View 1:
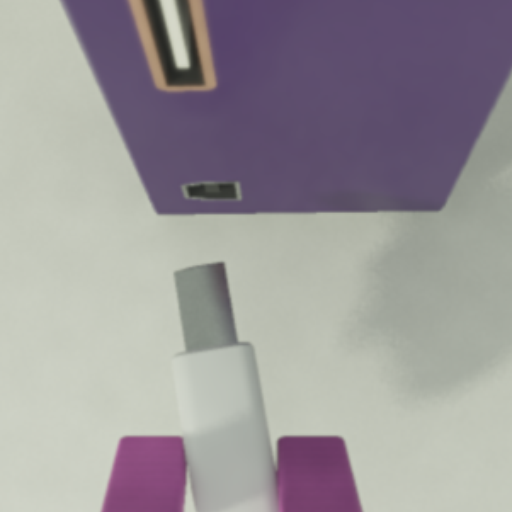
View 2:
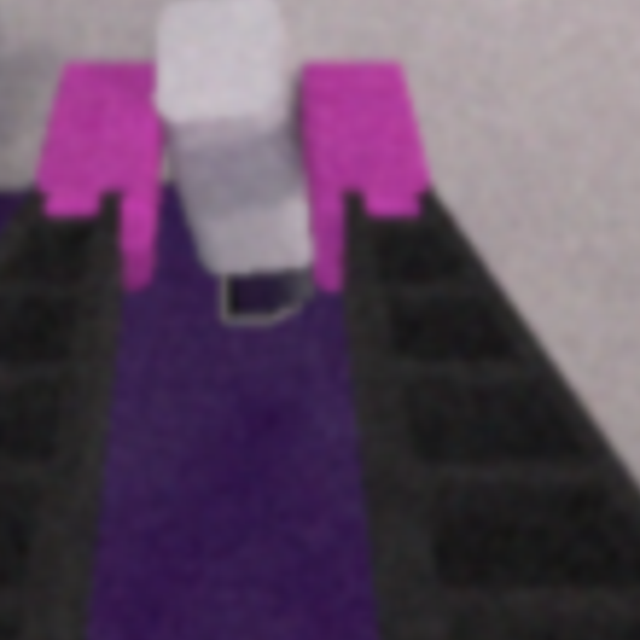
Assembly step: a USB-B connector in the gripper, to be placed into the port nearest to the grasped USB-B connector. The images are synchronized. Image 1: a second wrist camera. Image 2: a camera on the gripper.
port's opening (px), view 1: (211, 191)
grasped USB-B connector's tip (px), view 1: (199, 272)
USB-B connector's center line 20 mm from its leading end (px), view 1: (222, 411)
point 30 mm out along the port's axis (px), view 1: (210, 387)
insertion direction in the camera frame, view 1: [0.00, -0.96, 0.28]
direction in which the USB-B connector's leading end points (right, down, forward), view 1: [-0.16, -0.94, 0.31]
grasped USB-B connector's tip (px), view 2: (278, 275)
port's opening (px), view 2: (260, 282)
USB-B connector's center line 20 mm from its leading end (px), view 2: (246, 160)
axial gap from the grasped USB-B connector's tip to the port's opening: 14.7 mm
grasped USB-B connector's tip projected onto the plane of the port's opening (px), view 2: (276, 354)
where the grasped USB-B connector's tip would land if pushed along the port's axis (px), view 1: (200, 174)
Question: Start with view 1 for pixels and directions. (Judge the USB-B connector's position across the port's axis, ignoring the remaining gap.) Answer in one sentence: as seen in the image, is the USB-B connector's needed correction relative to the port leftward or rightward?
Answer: Its needed correction is rightward.
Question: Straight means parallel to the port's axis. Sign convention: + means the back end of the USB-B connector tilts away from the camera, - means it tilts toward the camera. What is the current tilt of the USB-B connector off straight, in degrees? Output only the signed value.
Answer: -2
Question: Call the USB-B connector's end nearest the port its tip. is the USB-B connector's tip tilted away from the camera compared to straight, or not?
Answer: yes
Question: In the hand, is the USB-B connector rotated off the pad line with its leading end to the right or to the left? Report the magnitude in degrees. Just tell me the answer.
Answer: left, 9°
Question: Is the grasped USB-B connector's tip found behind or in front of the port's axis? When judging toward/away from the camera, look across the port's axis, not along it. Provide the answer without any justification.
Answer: in front
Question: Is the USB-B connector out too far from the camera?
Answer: No
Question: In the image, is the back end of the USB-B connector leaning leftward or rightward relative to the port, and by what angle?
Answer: Rightward, 9°
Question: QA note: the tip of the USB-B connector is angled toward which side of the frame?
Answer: Left
